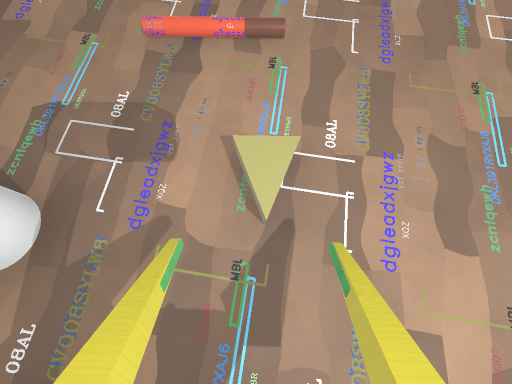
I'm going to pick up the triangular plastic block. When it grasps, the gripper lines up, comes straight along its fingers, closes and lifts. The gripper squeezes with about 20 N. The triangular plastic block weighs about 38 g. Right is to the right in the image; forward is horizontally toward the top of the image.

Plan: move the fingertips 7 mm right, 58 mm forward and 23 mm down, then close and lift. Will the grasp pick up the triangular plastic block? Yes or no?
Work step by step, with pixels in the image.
Open fingertips: [209, 164] and [320, 166]
Their height above the table: 16 mm
Way in: clear.
The fingers overlap it by 20 mm from their tips.
Width at the pads: 35 mm
Once gripped, the pads press on it about 20° from head-on.
Weight: about 38 g
Center of mass: [265, 168]
The pads can hold that.
Answer: Yes
